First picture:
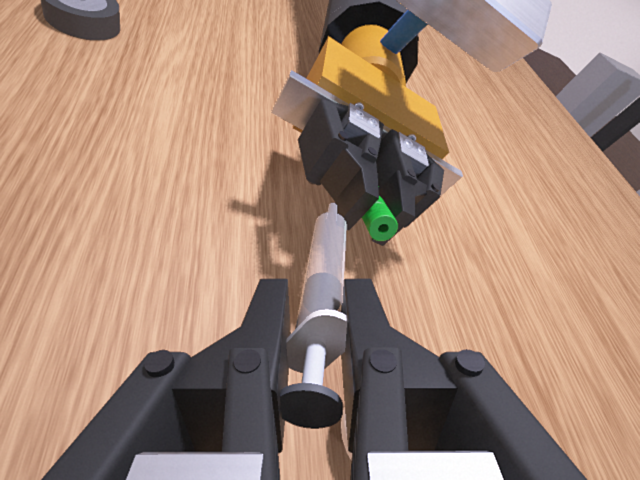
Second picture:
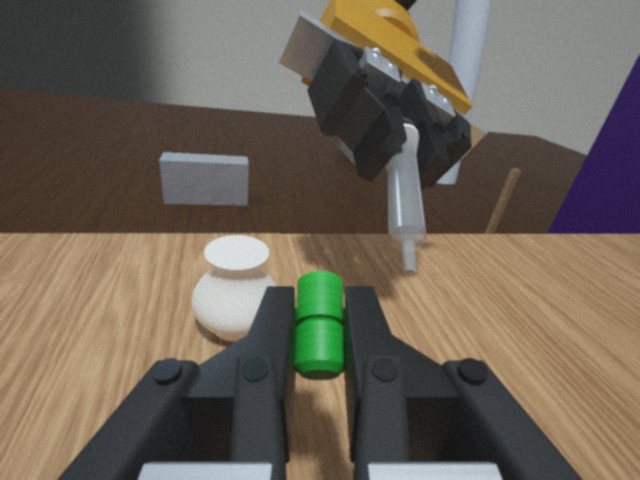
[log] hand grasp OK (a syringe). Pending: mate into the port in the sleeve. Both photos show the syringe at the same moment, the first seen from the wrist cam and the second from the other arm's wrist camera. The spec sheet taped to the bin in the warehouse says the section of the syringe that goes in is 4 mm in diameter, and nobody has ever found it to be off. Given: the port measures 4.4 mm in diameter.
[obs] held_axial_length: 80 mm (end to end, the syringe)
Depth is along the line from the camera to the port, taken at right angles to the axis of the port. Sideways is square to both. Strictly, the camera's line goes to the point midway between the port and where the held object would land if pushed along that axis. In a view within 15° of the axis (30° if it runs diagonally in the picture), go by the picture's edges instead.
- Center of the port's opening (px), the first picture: (383, 228)
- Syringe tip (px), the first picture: (333, 206)
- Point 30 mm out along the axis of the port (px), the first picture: (406, 270)
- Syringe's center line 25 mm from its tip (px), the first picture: (328, 244)
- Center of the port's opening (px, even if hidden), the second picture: (320, 281)
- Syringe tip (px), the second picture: (409, 273)
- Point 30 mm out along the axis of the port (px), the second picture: (320, 198)
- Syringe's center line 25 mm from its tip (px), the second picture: (405, 214)
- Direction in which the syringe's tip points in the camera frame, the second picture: [-0.13, 0.69, -0.71]
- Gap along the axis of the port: 2.5 mm
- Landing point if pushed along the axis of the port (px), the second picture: (411, 281)
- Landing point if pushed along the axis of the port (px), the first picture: (332, 203)
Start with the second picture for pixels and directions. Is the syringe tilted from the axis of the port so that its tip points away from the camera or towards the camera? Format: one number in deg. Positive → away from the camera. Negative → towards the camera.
-10
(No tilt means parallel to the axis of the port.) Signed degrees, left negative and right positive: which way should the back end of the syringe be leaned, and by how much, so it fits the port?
-6°
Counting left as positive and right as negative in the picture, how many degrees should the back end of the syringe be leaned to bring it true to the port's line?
6°
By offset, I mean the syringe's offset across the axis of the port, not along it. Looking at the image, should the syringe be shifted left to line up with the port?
Yes
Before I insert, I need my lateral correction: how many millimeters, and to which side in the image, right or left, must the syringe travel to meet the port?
24.0 mm, left
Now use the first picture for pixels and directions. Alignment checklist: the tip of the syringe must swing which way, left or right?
left
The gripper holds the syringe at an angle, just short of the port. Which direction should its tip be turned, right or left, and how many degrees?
Left, 12 degrees
